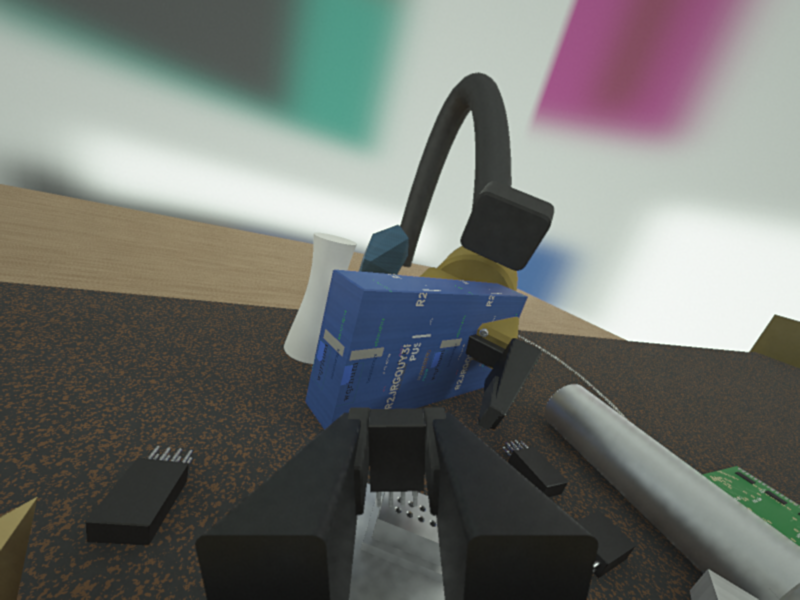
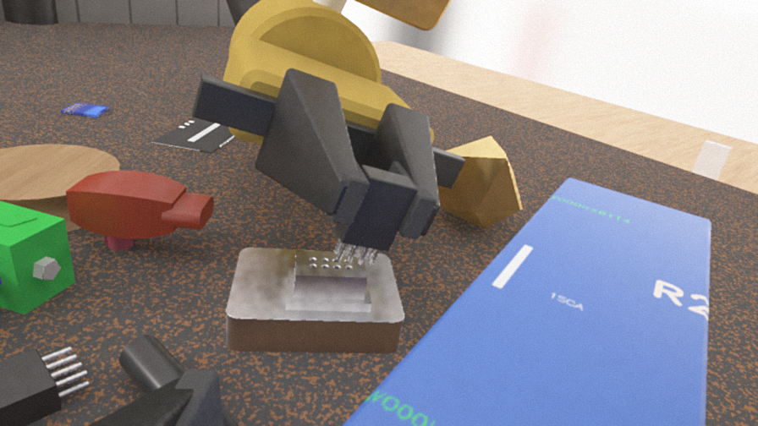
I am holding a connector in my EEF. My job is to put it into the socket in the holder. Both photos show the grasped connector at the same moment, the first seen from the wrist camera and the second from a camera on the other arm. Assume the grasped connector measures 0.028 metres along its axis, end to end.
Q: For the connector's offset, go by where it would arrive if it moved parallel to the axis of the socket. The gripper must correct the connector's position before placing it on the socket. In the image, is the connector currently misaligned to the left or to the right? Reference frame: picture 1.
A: To the left

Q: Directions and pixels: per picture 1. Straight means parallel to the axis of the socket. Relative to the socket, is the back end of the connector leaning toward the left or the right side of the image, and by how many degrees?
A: Toward the left side, 15 degrees

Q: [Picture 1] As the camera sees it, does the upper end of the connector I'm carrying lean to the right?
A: No

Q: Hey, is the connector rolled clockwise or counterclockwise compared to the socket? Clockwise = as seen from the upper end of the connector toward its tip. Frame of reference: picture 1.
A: Counterclockwise

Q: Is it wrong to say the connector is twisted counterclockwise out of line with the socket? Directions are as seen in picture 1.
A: No

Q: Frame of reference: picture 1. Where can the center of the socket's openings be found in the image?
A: (416, 511)

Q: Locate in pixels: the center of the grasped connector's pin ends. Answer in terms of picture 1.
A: (396, 499)

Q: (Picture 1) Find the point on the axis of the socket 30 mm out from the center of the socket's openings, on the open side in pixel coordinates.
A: (447, 430)

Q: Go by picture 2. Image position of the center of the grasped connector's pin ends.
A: (353, 258)

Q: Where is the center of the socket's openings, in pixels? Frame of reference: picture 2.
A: (330, 263)

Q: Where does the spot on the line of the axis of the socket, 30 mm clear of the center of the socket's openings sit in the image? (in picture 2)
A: (340, 169)

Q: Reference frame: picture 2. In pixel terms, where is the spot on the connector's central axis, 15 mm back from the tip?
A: (372, 216)

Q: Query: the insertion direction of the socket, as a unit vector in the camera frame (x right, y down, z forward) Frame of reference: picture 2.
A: [-0.13, 0.89, 0.44]

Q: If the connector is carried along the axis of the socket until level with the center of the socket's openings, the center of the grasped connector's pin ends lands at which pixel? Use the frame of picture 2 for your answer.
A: (352, 263)

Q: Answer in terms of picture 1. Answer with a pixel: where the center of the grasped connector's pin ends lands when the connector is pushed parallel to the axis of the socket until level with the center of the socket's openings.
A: (395, 504)

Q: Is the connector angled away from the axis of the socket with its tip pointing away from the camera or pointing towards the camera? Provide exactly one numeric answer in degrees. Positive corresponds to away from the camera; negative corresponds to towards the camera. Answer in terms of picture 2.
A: -2

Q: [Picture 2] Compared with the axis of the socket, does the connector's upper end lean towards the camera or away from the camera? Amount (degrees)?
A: 2° away

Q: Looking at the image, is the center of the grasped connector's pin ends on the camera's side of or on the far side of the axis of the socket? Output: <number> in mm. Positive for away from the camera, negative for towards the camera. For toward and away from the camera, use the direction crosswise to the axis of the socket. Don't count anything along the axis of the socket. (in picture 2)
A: 1.1
